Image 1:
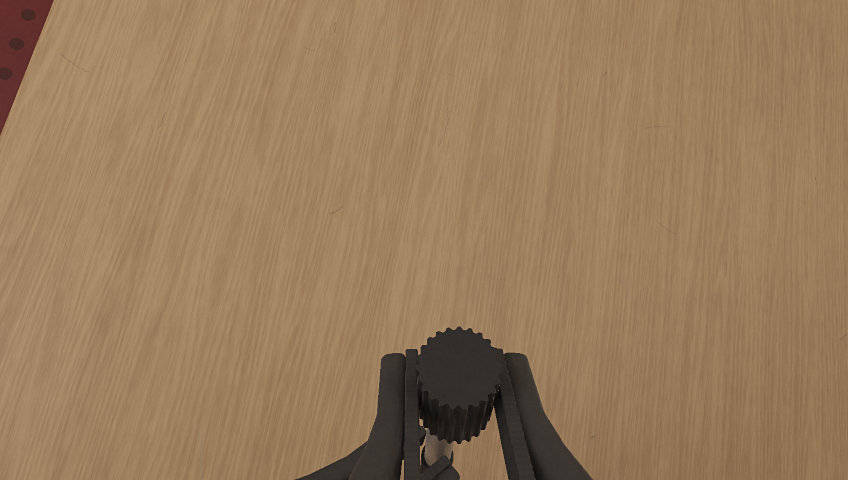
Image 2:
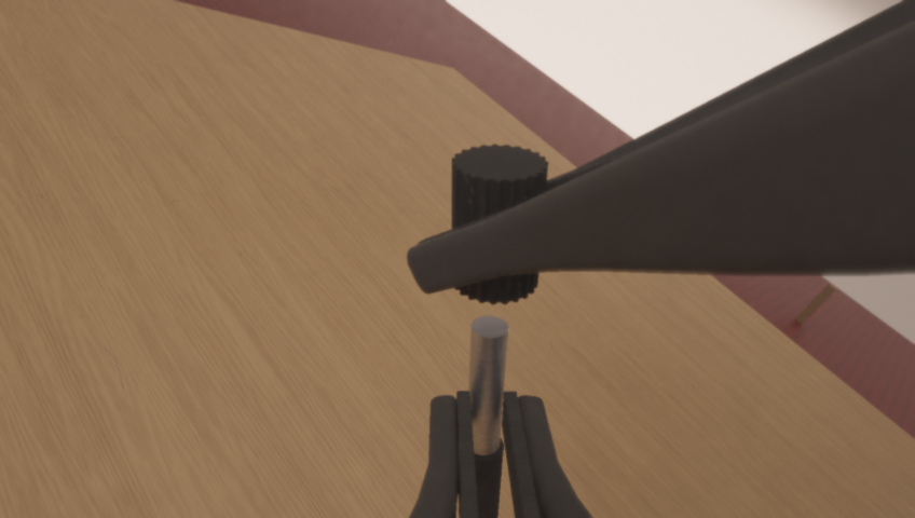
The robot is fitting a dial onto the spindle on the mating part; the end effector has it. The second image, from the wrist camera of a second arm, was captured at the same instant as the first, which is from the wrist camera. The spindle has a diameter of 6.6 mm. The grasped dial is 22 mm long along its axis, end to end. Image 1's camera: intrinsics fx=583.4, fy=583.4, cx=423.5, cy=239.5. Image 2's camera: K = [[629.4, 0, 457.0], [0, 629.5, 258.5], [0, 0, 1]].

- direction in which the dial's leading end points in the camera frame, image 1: [0.01, 0.55, 0.83]
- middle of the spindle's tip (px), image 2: (489, 326)
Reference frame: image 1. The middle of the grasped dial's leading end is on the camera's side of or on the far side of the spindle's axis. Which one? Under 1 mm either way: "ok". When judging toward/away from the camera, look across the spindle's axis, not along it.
far side
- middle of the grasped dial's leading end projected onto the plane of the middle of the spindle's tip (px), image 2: (492, 319)
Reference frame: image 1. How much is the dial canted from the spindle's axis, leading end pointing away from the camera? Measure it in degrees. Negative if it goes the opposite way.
0
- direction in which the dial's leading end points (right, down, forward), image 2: [-0.01, 0.86, 0.51]
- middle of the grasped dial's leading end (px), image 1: (454, 406)
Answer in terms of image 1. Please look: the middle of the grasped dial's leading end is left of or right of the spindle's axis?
right
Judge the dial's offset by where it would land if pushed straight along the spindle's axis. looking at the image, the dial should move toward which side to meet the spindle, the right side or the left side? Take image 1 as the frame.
the left side
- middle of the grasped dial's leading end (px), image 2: (494, 279)
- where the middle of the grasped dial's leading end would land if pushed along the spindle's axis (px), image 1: (452, 418)
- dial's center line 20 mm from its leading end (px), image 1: (458, 369)
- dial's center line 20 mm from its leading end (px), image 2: (499, 171)
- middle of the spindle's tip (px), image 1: (442, 422)
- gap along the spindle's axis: 8.2 mm
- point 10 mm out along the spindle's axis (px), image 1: (445, 407)
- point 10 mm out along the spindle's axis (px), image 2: (492, 277)
